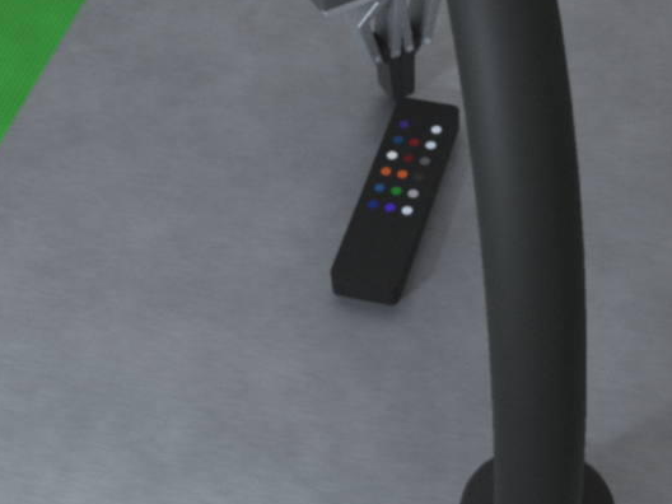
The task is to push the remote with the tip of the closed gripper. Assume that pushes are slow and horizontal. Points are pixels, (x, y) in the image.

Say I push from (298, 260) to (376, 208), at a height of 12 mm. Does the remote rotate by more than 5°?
Yes.
